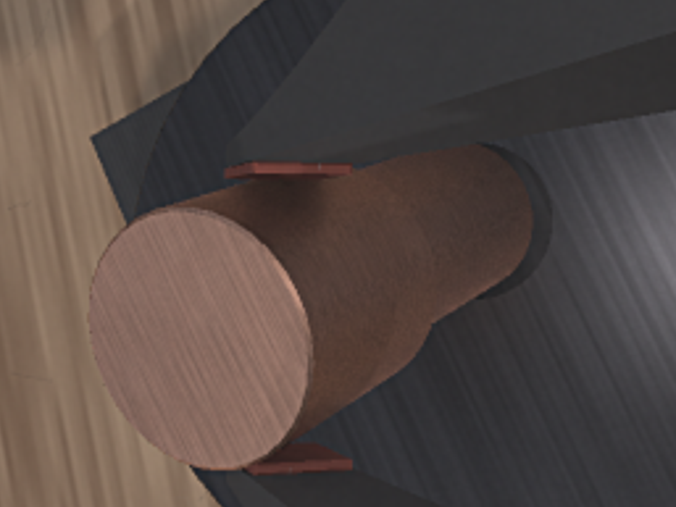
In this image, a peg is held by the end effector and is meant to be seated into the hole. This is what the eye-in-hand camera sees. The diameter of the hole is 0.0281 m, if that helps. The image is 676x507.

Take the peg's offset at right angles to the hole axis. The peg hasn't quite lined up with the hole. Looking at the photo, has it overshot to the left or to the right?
It has overshot to the left.
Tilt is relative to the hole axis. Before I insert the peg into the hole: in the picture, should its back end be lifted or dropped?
Lifted
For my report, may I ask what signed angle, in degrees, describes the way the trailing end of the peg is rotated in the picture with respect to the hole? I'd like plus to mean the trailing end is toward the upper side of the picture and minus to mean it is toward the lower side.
-13°
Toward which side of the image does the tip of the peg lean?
Right
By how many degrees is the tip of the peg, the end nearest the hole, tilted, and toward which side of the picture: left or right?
12° to the right
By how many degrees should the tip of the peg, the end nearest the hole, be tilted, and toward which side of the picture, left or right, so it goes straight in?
12° to the left
